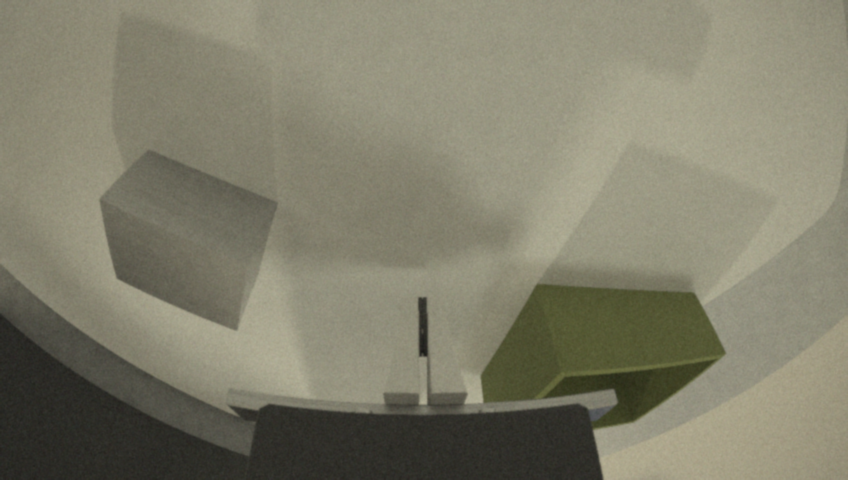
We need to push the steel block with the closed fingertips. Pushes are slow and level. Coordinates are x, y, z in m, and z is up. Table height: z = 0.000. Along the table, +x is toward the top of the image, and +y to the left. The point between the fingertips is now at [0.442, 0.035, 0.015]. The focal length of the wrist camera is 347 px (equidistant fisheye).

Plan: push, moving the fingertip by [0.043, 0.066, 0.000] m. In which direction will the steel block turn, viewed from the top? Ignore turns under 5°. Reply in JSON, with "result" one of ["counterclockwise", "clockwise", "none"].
{"result": "counterclockwise"}

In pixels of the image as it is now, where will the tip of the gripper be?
[226, 215]

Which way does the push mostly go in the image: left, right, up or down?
left

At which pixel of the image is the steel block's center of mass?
[187, 242]
